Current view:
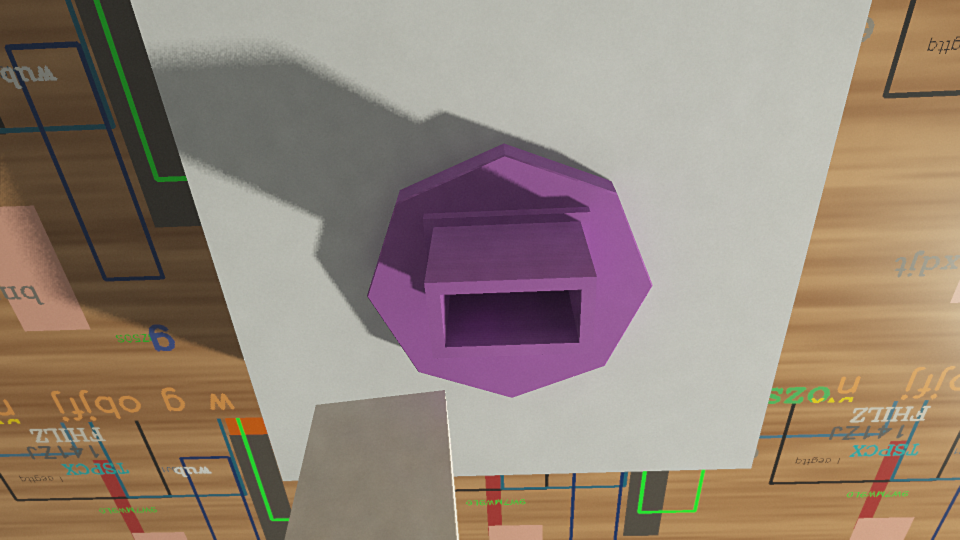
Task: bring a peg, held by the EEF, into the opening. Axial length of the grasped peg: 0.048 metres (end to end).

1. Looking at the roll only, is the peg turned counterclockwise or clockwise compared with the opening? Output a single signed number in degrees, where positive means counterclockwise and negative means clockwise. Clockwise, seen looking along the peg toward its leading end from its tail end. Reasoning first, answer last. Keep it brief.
Across its leading end, its midline runs from (321, 428) to (447, 413)
Matched to the opening, that would run from (320, 427) to (447, 414)
So it's rolled about 1° counterclockwise
=> 1
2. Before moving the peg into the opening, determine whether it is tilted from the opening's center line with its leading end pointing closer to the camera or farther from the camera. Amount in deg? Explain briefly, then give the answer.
If it were straight, the peg would be seen about 46° from end-on
It's seen about 39° from end-on
Its tail end leans 46 - 39 = 7° closer to the camera, so its leading end points farther from the camera
=> Farther, 7°
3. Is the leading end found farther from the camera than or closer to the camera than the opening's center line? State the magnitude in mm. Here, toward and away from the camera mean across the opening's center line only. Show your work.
Leading end at (384, 420), opening at (511, 319)
Gap along the axis ≈ 3.9 mm
Pushed straight in, it lands at (387, 406)
Its miss has a component of 96.7 px farther from the camera
Scale that way ≈ 4.04 px/mm
Offset = 96.7 / 4.04 = 23.9 mm
=> Farther, 23.9 mm
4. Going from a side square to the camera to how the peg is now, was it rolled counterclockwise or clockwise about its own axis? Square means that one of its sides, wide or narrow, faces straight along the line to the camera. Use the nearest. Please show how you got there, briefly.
Across its leading end, its midline runs from (321, 428) to (447, 413)
Square to the camera, that would run from (320, 419) to (447, 422)
So it's rolled about 10° counterclockwise
=> Counterclockwise
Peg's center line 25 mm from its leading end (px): (378, 521)
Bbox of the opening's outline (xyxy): [439, 289, 581, 347]
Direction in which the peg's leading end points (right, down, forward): [-0.10, -0.42, 0.90]
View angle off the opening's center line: 36°
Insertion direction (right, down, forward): [0.01, -0.51, 0.86]
